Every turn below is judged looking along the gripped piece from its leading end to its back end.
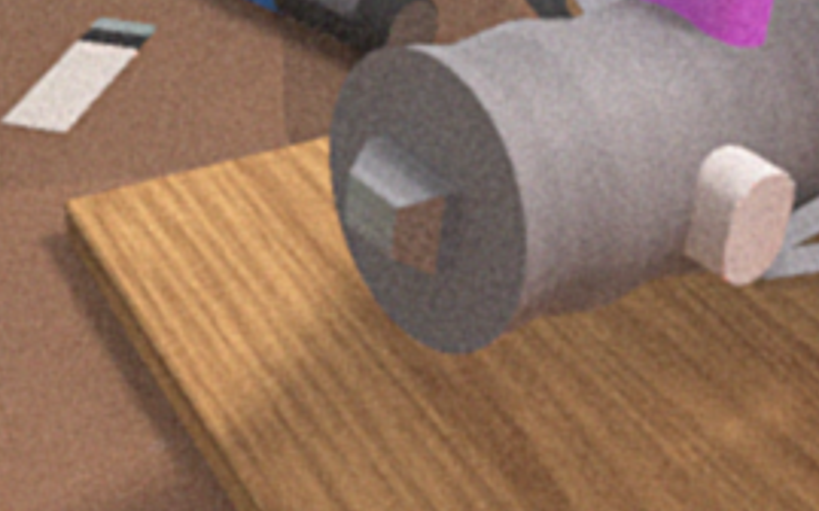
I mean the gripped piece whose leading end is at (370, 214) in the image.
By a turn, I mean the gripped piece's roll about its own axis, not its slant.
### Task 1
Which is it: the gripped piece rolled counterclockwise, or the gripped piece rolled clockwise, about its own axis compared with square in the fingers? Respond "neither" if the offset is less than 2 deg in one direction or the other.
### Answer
counterclockwise
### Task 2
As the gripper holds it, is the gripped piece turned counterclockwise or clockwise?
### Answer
counterclockwise
